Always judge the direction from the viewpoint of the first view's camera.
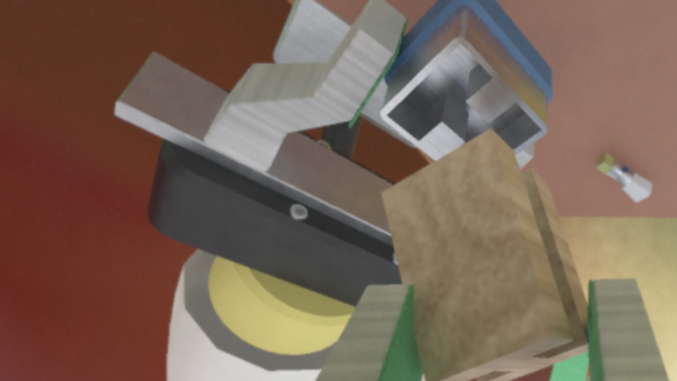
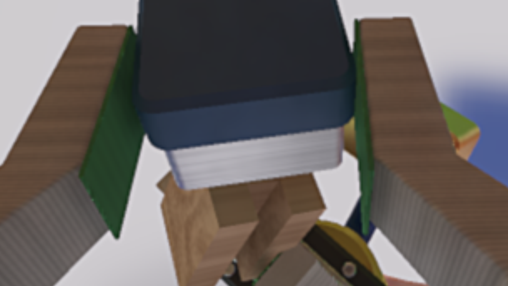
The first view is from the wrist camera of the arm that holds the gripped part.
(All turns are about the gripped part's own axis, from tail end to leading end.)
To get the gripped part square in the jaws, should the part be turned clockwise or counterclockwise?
clockwise
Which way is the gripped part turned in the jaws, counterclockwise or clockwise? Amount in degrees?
22 deg counterclockwise
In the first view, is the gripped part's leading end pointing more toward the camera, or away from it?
away
